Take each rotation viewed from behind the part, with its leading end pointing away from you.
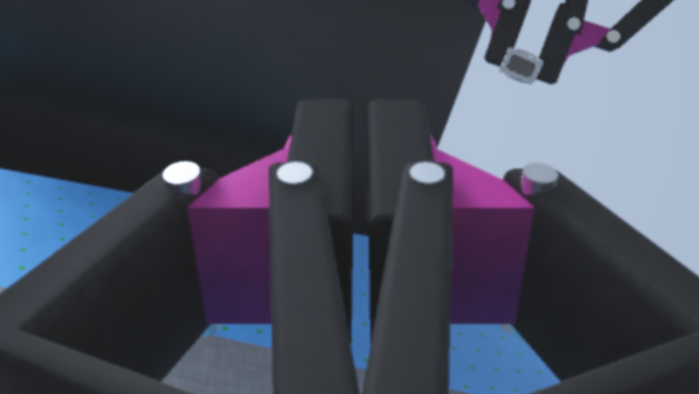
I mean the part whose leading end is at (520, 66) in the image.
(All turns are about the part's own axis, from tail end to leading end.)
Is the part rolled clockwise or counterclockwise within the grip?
Counterclockwise
